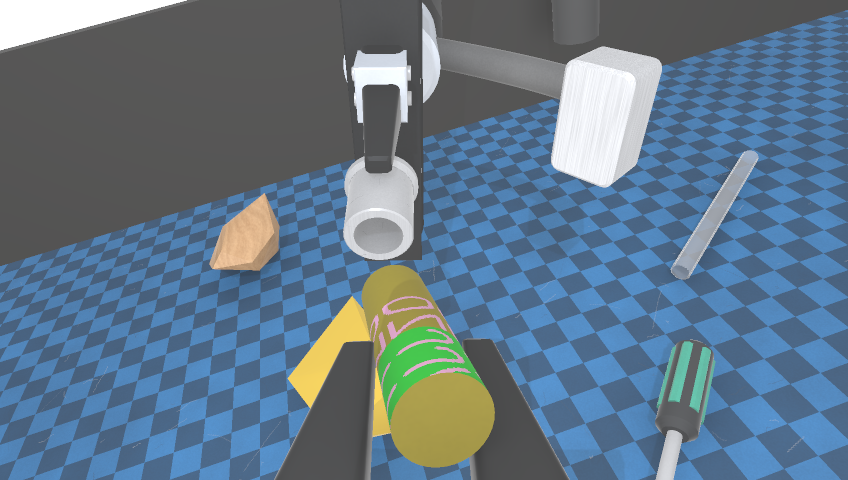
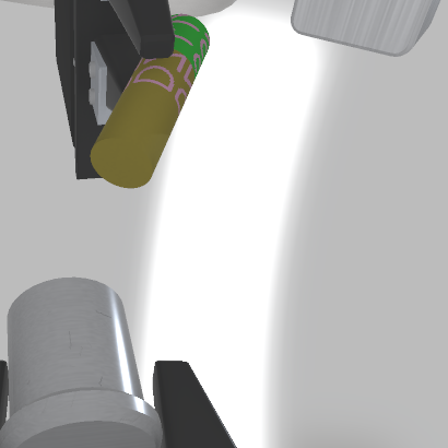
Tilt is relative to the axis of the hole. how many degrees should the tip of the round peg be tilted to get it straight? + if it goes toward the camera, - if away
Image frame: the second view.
+6°
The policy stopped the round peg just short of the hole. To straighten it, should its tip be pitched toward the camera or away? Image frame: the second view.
Its tip should be pitched toward the camera.
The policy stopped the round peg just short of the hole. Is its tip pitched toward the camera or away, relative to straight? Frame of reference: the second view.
Its tip is pitched away from the camera.
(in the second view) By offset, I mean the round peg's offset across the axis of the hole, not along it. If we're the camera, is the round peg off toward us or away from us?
toward us
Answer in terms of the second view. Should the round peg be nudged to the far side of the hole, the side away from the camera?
Yes
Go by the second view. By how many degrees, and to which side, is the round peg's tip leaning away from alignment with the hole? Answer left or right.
30 degrees, left
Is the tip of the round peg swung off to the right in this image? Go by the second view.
No.
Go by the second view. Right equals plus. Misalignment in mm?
15 mm
